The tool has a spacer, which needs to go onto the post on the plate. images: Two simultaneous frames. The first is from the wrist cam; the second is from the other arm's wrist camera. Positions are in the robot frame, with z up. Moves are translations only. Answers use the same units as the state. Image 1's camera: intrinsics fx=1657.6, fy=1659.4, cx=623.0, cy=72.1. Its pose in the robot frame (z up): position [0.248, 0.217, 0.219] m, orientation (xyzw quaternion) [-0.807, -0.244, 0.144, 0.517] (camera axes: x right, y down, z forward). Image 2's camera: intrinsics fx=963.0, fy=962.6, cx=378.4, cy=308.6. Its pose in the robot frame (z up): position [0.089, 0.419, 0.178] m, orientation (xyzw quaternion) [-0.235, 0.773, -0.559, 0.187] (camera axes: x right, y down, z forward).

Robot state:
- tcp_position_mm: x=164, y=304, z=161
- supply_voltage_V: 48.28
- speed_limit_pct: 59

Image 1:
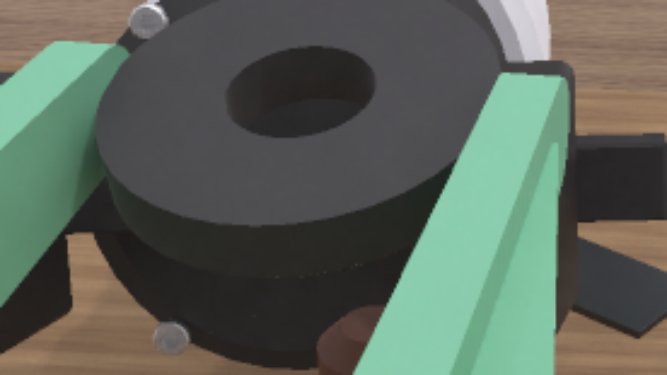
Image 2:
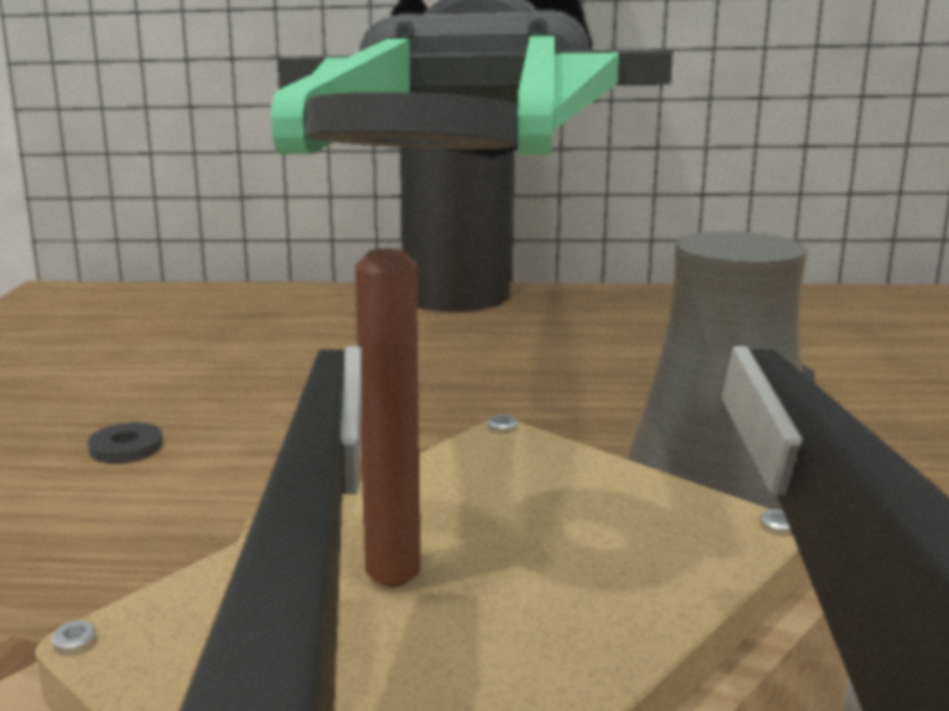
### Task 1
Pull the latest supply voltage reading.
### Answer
48.28 V
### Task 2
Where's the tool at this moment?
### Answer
x=164, y=304, z=161
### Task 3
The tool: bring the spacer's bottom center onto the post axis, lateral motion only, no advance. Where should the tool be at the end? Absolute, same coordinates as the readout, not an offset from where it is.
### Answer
x=168, y=306, z=161
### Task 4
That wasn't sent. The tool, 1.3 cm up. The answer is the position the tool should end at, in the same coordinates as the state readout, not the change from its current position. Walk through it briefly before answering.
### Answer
Now at x=164, y=304, z=161
Move by x=0, y=0, z=13
x: 164 + 0 = 164
y: 304 + 0 = 304
z: 161 + 13 = 174
Answer: x=164, y=304, z=174
